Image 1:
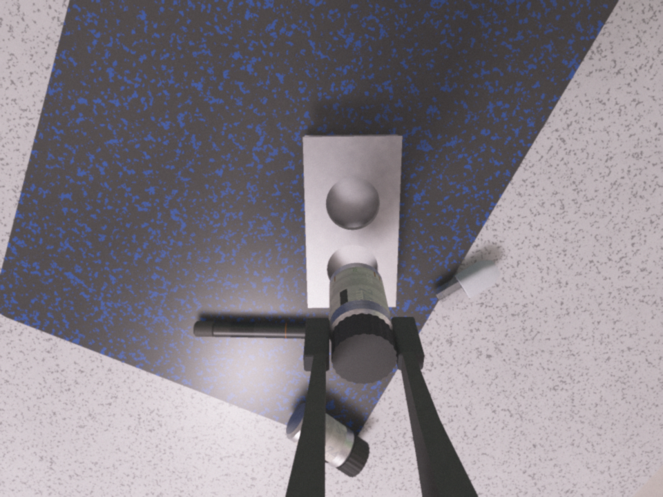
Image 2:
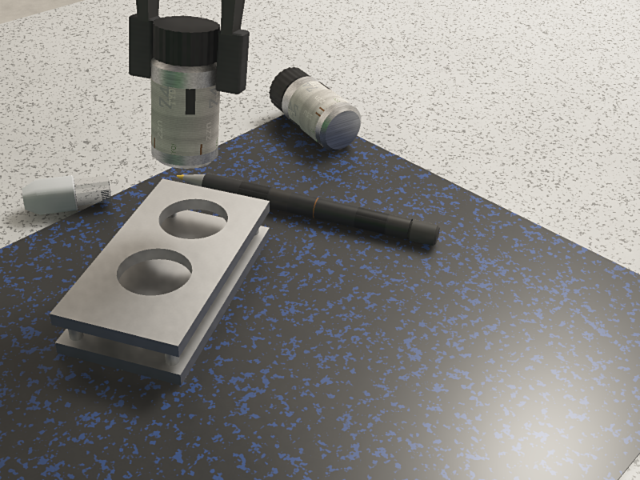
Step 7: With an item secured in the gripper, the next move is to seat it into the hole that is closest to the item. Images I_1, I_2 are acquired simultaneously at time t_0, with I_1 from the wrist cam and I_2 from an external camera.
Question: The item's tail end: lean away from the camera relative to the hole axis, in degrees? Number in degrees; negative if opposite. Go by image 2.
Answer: +9
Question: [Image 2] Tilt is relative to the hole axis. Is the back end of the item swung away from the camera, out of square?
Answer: Yes
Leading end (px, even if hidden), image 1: [355, 283]
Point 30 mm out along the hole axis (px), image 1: [355, 291]
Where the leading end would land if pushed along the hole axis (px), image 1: [352, 261]
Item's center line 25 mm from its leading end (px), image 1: [359, 315]
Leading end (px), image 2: [184, 157]
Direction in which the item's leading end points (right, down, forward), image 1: [-0.01, -0.46, 0.89]
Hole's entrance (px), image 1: [352, 269]
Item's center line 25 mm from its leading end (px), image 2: [185, 94]
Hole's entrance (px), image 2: [193, 218]
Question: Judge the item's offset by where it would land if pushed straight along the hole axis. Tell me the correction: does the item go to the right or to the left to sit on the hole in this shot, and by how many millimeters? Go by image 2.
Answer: To the right, 2 millimeters
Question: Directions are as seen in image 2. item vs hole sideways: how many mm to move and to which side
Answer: 2 mm, right
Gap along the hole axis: 32 mm
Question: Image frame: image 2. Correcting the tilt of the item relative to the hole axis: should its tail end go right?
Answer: No
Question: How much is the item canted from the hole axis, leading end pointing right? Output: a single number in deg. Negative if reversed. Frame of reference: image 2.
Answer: -4
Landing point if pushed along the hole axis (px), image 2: [188, 224]
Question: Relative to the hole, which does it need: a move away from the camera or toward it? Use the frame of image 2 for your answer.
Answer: away
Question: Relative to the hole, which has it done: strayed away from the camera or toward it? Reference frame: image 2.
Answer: toward
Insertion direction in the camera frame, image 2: [-0.04, 0.80, 0.60]
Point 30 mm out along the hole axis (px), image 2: [189, 155]
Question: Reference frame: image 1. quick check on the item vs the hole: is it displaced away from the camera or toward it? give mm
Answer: toward the camera, 5 mm
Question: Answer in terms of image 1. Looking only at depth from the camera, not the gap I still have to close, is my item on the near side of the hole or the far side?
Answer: It's on the near side.
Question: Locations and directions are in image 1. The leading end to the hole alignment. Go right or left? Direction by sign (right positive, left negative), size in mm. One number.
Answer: -1
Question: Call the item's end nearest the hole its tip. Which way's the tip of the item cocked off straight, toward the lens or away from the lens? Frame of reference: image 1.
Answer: Toward
